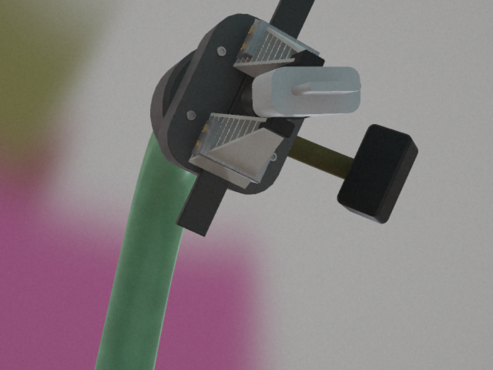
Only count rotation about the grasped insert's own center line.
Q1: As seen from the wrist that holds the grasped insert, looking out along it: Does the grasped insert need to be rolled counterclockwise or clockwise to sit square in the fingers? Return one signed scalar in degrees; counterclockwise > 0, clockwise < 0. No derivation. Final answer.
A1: 28
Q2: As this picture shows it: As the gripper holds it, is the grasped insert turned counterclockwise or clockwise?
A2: Counterclockwise
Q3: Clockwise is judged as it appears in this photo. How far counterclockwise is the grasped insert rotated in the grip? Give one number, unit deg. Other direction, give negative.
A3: 28
